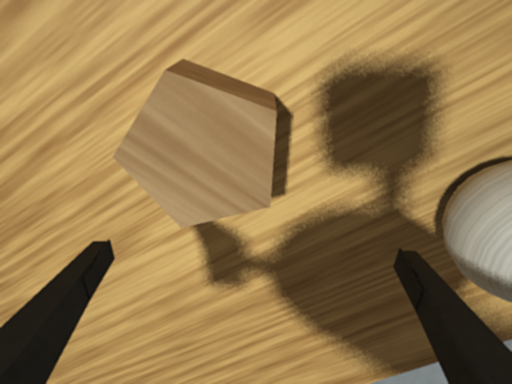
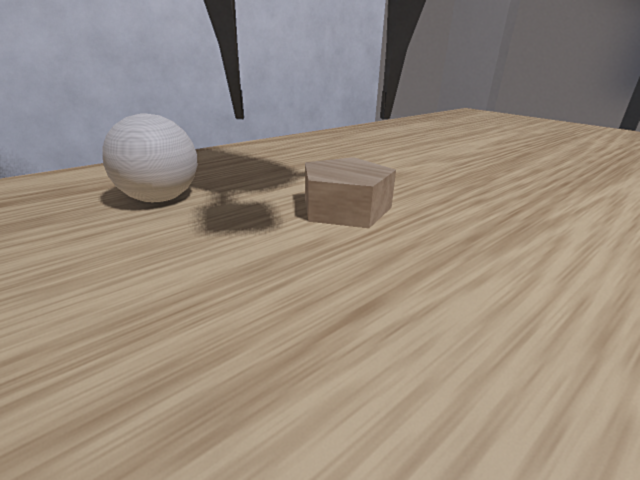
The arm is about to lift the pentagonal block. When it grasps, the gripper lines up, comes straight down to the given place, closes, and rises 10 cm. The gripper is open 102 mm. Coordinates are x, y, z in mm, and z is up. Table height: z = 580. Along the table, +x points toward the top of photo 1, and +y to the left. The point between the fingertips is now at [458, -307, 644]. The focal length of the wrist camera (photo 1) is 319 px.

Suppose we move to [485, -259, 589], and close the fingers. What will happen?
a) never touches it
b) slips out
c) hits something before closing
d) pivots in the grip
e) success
c
